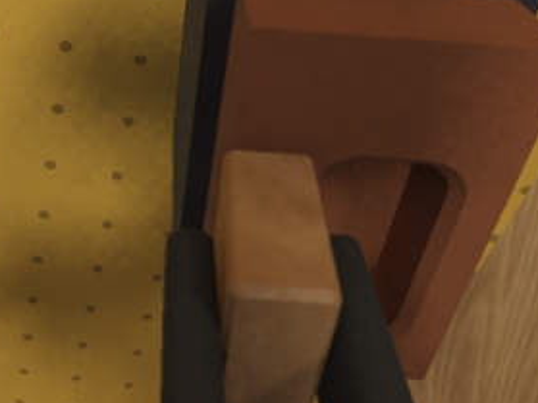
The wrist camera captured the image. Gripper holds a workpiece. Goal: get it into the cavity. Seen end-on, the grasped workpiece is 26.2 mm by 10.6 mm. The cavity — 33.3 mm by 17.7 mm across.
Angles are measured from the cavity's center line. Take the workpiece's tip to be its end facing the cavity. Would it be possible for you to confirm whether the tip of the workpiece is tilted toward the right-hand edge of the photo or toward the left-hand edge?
It is tilted toward the right-hand edge.
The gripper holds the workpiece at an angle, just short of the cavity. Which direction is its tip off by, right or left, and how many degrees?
Right, 3 degrees
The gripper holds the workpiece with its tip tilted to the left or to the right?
The tip is tilted to the right.
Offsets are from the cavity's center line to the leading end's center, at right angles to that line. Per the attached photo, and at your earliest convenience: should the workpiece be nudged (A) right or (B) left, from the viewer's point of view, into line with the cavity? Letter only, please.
A
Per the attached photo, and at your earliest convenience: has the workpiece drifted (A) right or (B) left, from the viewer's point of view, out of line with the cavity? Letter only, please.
B
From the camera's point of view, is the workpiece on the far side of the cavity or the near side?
The near side
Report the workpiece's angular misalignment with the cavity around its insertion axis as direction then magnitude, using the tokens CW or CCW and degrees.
CCW 2
